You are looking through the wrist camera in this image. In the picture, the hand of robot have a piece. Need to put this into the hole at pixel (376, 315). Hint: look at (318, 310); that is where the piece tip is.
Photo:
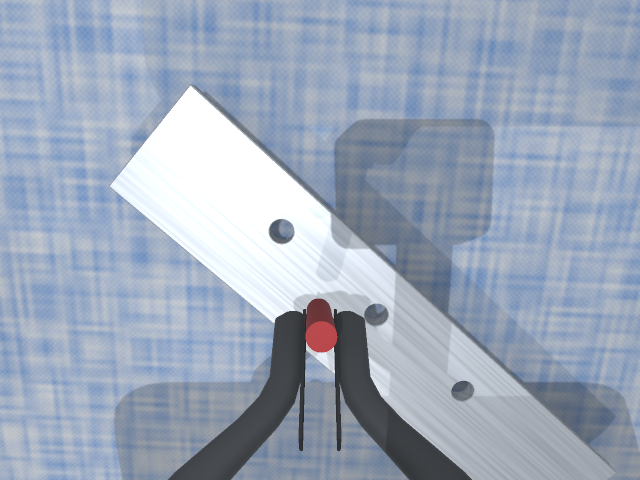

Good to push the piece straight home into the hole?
No. Swing the piece's back end 3° to the left and 11° further from the camera, pivoting on its tip. Move the piece 17 mm to the right and 8 mm further from the camera. Then guide it straight in.
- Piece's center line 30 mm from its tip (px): (321, 336)
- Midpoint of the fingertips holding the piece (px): (319, 316)
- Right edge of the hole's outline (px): (388, 313)
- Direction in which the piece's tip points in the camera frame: [-0.02, -0.03, 1.00]
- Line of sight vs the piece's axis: 11°
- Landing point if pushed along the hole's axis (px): (318, 300)
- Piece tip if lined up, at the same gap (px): (379, 325)
